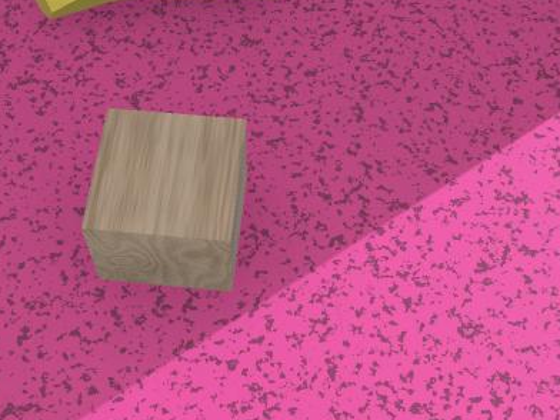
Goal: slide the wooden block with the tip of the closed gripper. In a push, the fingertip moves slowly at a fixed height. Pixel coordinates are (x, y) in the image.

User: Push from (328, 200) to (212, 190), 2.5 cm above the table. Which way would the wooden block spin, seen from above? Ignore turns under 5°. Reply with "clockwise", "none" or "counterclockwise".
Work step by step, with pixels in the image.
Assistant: In the image, it goes mostly left.
The center of mass is at (171, 201). Projected to the push's height, it's at (168, 186).
The push's line passes through the center of mass.
Pushing left, through the center of mass, slides it with almost no turn.
Answer: none
